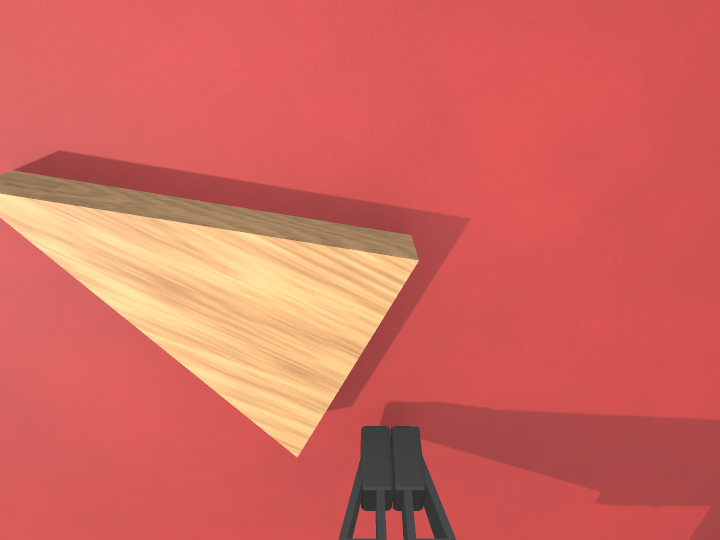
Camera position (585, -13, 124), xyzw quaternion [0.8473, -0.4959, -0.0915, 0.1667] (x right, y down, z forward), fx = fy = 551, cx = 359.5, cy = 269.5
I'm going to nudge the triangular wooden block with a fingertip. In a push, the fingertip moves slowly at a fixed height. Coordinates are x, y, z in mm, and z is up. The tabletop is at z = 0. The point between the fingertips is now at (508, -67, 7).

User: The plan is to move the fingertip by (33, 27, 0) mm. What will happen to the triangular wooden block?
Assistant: It slides, and turns counterclockwise by about 20° (seen from above).

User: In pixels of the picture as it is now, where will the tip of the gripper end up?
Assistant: (361, 290)

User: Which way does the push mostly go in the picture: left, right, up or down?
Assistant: up

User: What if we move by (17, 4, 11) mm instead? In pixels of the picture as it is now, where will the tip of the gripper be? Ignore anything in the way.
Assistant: (417, 408)

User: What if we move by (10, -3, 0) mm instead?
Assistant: (419, 415)
